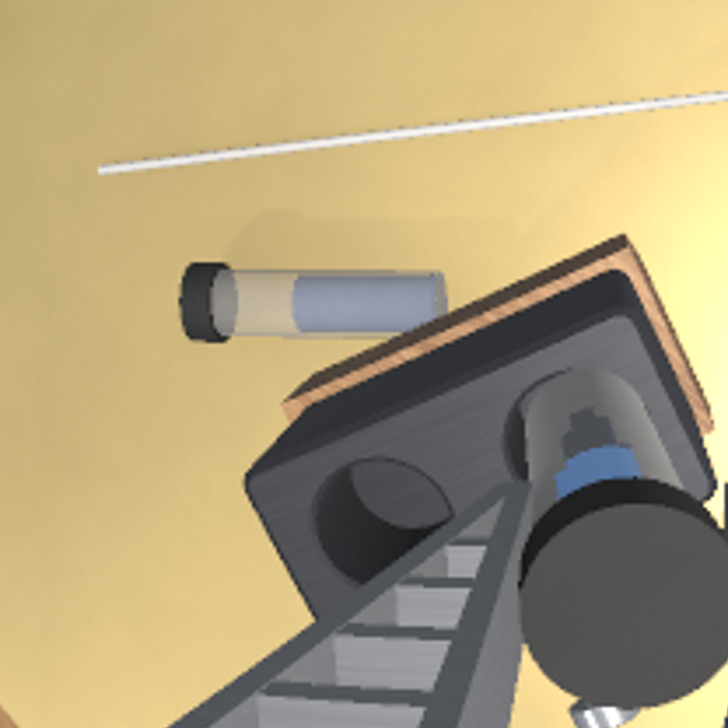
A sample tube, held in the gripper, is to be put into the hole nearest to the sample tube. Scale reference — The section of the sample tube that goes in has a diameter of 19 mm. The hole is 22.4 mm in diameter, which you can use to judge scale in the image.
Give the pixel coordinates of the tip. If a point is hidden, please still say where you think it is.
[586, 426]

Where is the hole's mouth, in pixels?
[579, 443]

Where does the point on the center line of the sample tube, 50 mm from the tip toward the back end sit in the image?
[614, 534]

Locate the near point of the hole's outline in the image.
[579, 374]

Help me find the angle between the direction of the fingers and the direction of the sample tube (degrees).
6 deg

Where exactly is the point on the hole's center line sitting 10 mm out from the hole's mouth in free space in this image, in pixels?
[578, 461]

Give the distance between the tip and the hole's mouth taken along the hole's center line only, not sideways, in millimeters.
1.8 mm

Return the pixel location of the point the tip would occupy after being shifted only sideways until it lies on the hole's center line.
[578, 446]

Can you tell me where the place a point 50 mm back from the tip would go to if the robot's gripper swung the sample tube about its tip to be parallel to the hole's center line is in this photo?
[586, 533]

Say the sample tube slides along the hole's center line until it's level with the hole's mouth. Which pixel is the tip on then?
[586, 423]

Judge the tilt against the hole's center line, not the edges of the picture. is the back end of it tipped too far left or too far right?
right

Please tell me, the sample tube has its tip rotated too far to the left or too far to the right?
Too far to the left.

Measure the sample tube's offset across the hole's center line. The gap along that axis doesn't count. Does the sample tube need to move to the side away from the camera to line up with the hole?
Yes

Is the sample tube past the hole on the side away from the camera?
No
